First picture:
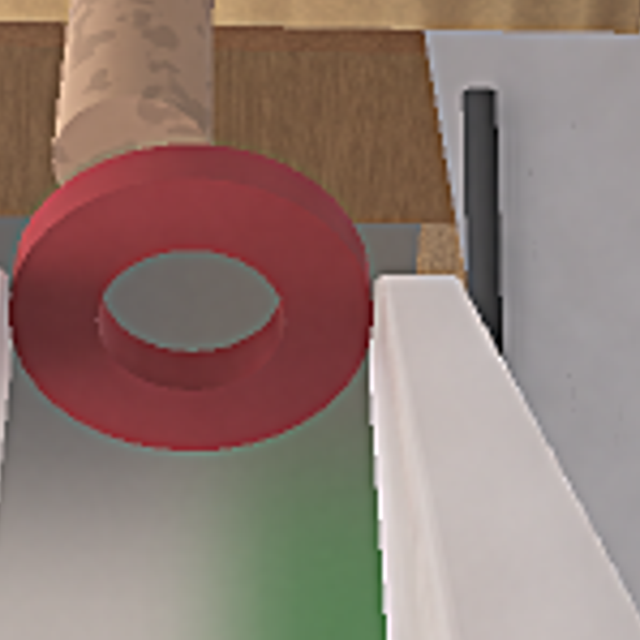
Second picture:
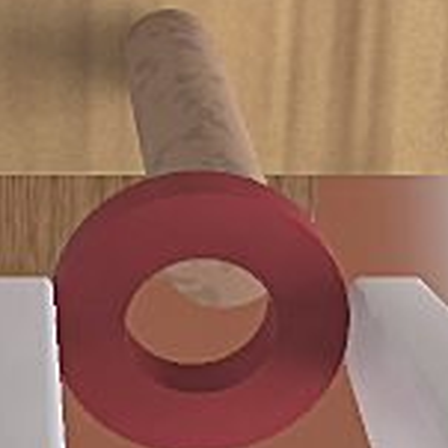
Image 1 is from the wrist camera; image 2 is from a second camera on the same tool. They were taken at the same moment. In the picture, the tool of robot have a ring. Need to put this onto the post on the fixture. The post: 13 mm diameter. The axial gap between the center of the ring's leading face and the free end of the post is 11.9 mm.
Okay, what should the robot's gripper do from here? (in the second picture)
Shift the ring 4.1 mm right and 3.8 mm away from the camera. Then slide it straight on.
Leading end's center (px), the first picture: (191, 283)
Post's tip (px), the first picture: (132, 162)
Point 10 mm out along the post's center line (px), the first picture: (127, 240)
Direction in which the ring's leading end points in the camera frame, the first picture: [-0.01, -0.60, 0.80]
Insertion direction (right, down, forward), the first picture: [-0.01, -0.59, 0.81]
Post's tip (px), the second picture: (225, 253)
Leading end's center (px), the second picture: (194, 299)
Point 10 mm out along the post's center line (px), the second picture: (241, 311)
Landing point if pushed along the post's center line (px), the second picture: (178, 230)
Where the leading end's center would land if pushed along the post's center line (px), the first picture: (193, 189)
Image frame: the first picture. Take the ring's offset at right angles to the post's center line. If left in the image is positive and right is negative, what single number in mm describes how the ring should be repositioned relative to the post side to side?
+5.0 mm
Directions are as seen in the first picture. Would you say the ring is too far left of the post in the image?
No
